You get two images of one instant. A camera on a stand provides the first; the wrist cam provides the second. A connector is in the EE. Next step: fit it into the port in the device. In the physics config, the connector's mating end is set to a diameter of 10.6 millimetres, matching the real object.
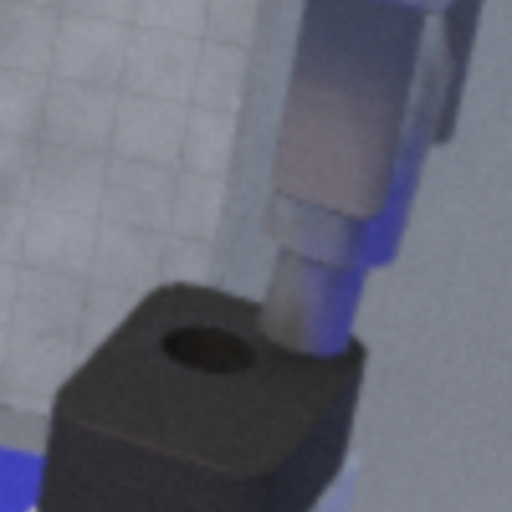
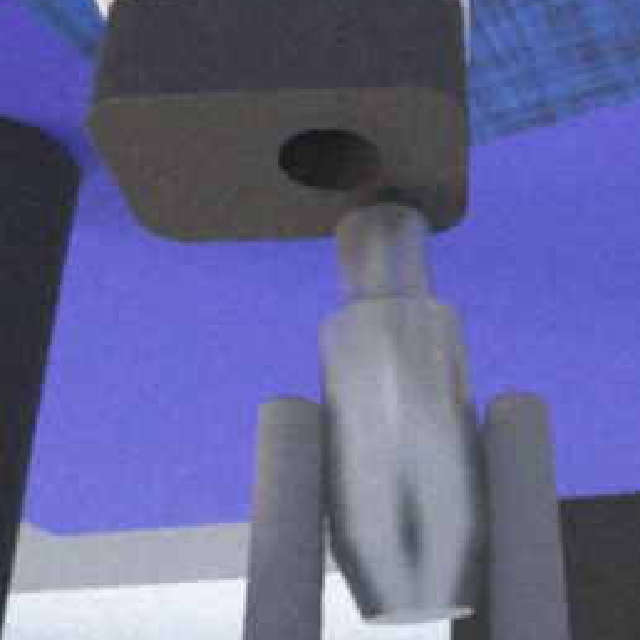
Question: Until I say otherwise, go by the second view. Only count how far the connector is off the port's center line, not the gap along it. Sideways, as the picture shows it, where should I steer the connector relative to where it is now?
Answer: Further left

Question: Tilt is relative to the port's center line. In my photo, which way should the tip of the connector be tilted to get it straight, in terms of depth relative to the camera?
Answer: Away from the camera

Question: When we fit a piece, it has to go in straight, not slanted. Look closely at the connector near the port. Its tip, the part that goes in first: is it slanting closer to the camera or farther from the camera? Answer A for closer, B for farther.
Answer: A

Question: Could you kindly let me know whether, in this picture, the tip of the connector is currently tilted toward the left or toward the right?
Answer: The tip is tilted toward the left.

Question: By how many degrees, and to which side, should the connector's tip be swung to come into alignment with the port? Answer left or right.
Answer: 5 degrees, right

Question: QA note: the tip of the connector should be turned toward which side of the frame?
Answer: Right

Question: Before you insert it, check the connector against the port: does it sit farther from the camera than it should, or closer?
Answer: Farther

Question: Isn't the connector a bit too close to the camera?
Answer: No

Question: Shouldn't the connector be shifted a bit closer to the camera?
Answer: Yes
